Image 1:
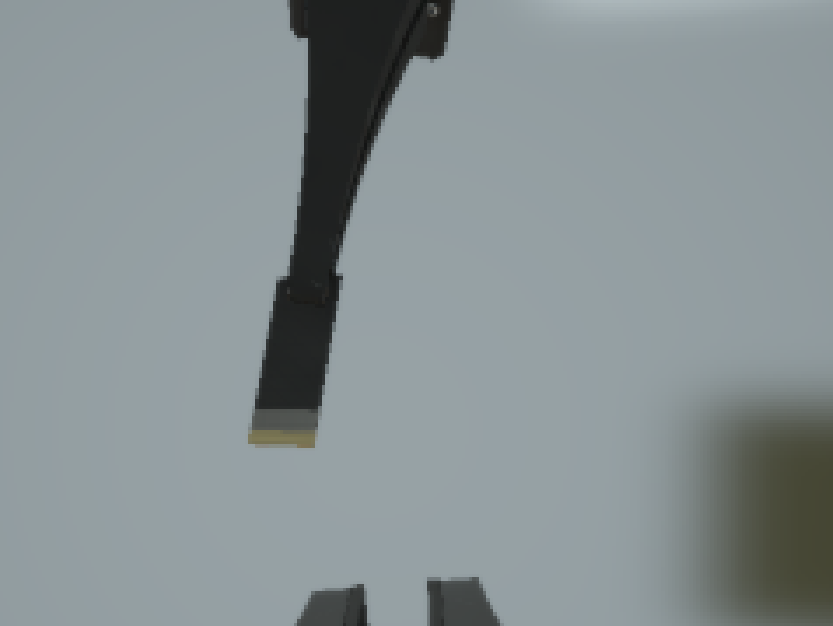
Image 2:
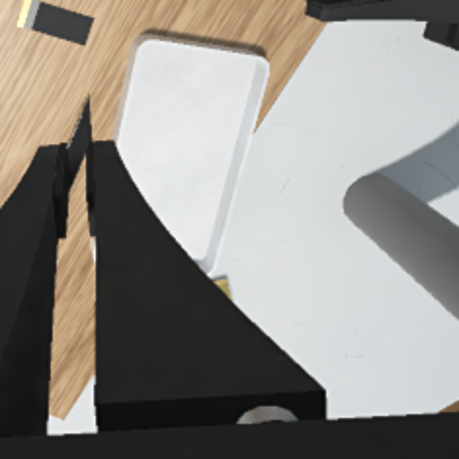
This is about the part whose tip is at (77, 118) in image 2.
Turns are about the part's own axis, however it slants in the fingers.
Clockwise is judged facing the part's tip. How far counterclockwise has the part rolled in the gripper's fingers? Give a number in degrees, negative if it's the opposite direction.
27
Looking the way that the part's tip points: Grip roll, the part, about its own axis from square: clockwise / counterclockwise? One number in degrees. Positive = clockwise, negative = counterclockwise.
27
